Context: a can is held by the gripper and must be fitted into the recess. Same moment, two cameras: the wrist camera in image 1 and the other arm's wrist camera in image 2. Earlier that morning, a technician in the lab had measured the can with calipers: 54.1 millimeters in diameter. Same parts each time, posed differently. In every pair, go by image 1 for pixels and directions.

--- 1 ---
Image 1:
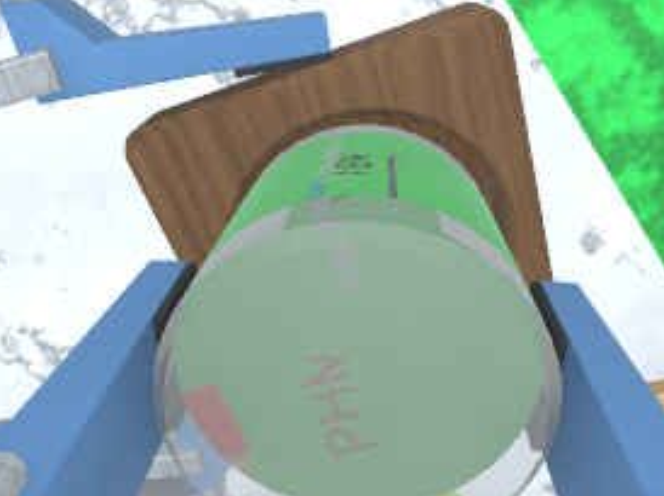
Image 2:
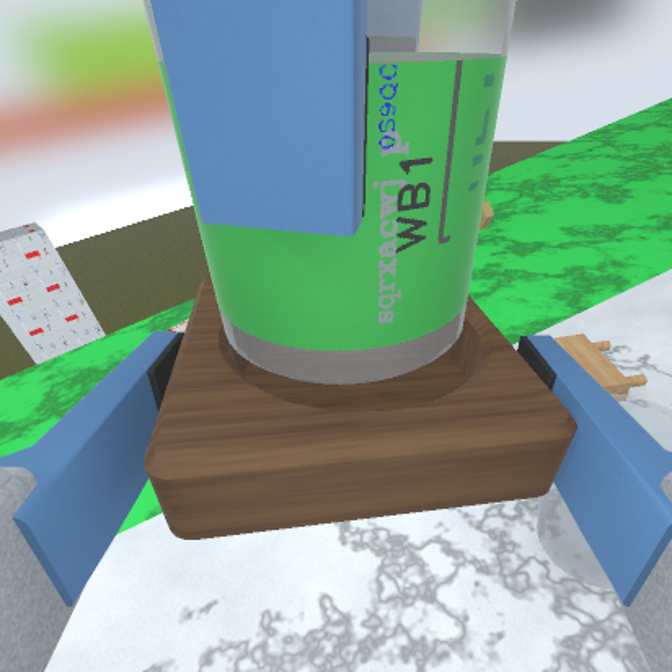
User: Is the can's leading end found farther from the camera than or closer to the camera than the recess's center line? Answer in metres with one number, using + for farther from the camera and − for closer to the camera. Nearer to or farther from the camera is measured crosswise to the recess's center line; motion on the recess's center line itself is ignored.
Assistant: -0.003
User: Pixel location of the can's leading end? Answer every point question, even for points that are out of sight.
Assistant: (365,254)
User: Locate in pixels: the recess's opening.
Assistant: (372,260)
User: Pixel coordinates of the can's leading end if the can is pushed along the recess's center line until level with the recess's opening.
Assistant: (364,249)

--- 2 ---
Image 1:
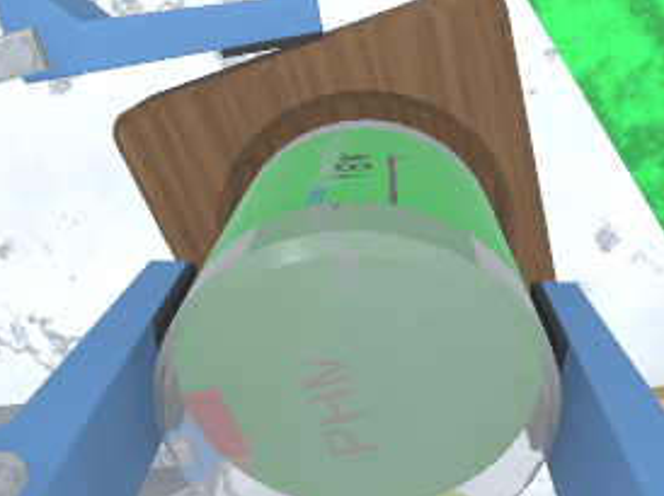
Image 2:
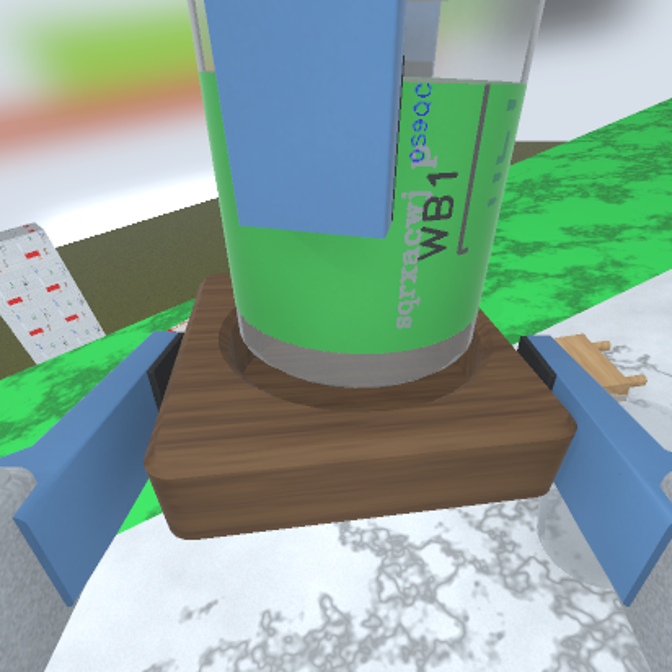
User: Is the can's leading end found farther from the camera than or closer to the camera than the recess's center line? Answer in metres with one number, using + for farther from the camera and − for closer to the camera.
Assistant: 0.000
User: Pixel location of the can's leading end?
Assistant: (365,249)
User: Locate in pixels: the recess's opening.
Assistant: (365,249)
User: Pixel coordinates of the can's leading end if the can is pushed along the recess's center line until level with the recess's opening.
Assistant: (365,249)
